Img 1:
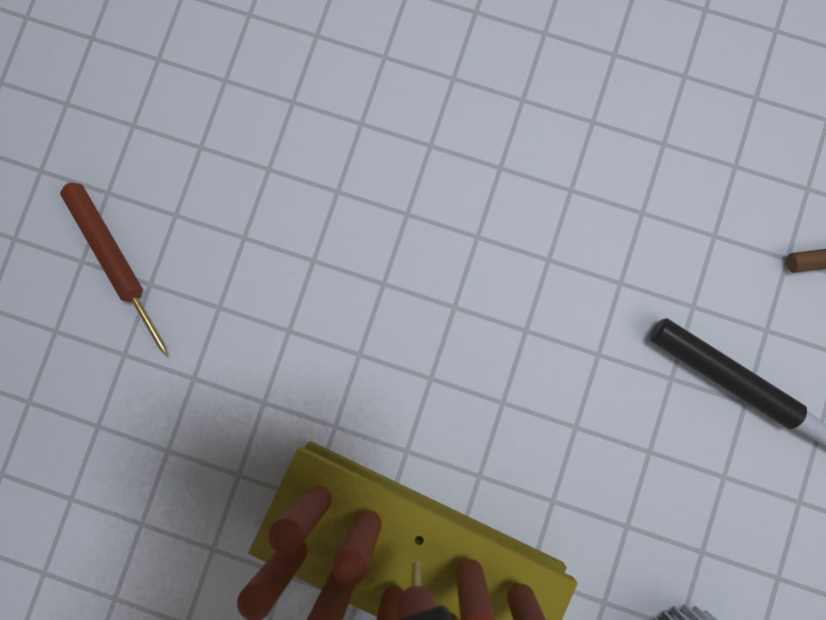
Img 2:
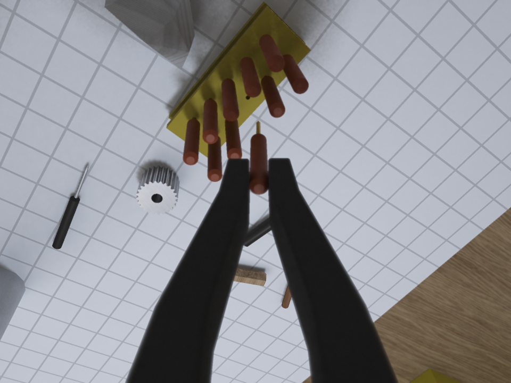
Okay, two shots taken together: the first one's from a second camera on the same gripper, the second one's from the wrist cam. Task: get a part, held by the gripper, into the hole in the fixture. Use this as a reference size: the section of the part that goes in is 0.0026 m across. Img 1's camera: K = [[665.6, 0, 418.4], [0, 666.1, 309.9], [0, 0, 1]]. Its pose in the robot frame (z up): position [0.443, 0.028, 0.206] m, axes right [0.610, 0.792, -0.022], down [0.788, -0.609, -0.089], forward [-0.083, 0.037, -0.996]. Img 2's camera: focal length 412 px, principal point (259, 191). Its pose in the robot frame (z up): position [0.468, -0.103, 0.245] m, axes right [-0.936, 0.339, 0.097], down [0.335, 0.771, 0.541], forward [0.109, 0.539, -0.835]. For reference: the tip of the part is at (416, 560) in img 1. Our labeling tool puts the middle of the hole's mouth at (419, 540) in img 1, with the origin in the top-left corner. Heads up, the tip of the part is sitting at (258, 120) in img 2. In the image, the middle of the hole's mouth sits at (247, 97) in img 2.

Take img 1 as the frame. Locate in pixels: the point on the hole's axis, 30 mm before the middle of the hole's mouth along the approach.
(416, 568)
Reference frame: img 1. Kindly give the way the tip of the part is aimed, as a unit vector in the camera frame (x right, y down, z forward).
[0.00, 0.00, 1.00]
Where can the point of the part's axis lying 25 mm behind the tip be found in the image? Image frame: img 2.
(258, 139)
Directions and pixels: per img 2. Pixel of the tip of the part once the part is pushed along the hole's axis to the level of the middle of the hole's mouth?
(253, 99)
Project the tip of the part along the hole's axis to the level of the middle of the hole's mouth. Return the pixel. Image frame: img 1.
(419, 528)
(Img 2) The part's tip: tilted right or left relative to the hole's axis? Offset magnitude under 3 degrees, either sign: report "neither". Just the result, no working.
Right
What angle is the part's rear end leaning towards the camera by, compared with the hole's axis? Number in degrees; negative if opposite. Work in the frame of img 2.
1
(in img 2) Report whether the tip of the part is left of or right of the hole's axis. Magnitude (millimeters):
3.1 mm right
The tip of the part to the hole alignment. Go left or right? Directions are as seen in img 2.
Left
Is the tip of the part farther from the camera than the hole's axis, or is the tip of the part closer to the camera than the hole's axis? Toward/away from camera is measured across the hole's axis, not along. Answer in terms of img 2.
Farther
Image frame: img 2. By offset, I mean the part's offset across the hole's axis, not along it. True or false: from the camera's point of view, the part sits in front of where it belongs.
False
